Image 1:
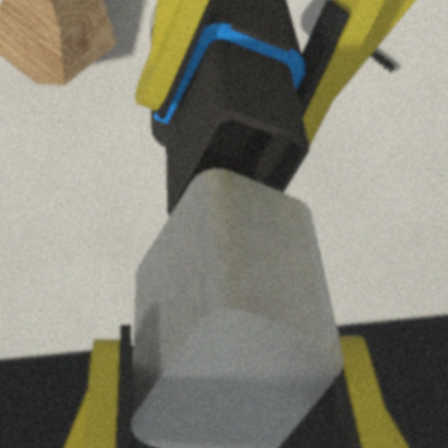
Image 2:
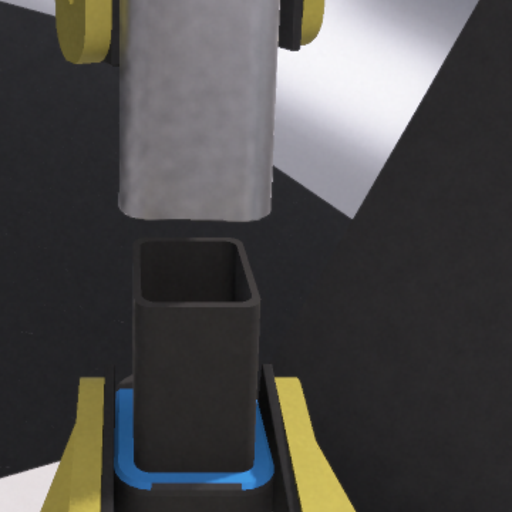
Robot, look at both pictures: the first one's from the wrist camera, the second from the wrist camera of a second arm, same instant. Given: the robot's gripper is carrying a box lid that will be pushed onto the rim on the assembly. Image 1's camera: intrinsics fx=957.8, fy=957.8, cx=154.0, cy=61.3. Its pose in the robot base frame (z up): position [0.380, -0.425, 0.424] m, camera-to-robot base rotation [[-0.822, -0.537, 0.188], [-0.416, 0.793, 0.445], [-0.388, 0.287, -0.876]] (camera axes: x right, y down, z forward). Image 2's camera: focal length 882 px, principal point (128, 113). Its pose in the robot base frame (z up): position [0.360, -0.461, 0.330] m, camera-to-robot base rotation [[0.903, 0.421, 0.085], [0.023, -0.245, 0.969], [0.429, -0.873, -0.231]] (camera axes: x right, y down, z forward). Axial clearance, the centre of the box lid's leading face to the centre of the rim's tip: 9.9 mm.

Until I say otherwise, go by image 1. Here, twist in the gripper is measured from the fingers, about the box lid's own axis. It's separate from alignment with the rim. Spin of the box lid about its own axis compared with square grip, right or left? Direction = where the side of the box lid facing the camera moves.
Right
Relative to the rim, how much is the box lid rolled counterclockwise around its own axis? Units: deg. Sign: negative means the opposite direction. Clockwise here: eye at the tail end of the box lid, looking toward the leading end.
-2.9
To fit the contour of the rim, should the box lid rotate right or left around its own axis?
Left
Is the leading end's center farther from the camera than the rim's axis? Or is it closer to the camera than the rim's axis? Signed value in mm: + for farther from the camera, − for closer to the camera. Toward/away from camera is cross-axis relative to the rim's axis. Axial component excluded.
5
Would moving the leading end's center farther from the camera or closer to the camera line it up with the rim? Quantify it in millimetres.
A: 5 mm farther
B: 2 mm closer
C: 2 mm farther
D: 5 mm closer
D
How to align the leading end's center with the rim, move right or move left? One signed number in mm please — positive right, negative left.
4
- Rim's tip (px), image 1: (237, 179)
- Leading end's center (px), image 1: (221, 246)
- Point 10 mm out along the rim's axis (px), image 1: (242, 218)
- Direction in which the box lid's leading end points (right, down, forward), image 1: [0.00, -0.49, 0.87]
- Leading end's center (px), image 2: (193, 187)
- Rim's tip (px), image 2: (192, 269)
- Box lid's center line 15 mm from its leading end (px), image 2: (195, 86)
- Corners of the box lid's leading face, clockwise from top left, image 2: (127, 159), (255, 161), (274, 223), (117, 219)
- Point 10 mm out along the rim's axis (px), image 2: (193, 202)
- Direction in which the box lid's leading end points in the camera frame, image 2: [0.00, 0.97, 0.24]
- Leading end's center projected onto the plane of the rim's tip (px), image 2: (191, 251)
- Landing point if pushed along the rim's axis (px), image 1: (218, 207)
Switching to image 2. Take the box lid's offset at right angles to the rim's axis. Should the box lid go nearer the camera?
Yes
